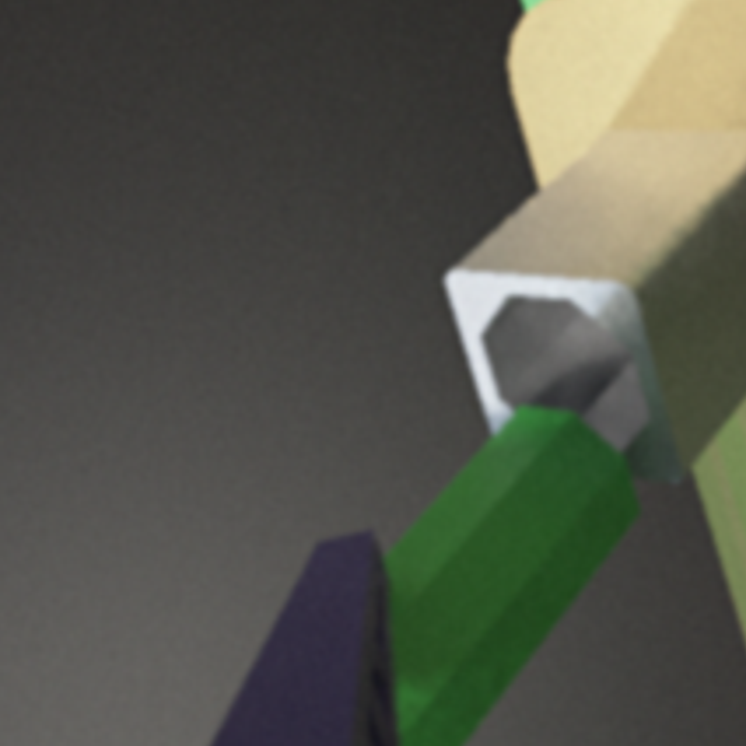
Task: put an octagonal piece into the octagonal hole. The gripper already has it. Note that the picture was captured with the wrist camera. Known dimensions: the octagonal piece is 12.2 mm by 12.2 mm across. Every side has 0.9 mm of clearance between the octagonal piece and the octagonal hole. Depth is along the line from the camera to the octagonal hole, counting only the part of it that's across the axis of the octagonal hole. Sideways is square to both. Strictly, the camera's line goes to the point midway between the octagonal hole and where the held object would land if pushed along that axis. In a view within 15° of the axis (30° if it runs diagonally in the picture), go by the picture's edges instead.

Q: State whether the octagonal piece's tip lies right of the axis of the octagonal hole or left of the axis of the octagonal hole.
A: Right

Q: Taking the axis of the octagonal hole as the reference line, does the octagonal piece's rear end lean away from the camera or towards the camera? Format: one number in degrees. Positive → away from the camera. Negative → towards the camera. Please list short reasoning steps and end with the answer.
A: If it were straight, the octagonal piece would be seen about 50° from end-on
It's seen about 50° from end-on
Its rear end leans 50 - 50 = 0°
Answer: 0

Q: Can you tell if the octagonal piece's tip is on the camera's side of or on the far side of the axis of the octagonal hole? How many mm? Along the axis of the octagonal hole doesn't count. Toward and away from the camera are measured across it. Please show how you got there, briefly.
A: Tip at (569, 471), octagonal hole at (562, 375)
Gap along the axis ≈ 0.3 mm
Pushed straight in, it lands at (571, 469)
Its miss has a component of 61.7 px away from the camera
Scale that way ≈ 8.54 px/mm
Offset = 61.7 / 8.54 = 7.2 mm
Answer: 7.2 mm to the far side
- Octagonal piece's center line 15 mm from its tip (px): (467, 595)
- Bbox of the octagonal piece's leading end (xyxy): [506, 408, 636, 533]
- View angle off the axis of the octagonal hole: 48°
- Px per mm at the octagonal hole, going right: 13.3
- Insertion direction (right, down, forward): [0.57, -0.40, 0.72]
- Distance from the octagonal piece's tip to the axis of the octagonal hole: 9.0 mm
